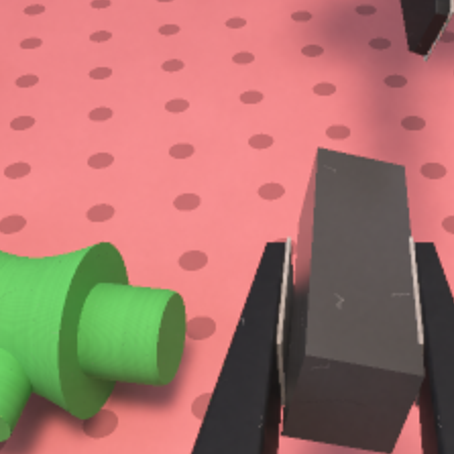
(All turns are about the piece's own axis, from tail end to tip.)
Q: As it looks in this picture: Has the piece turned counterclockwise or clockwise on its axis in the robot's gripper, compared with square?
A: Clockwise
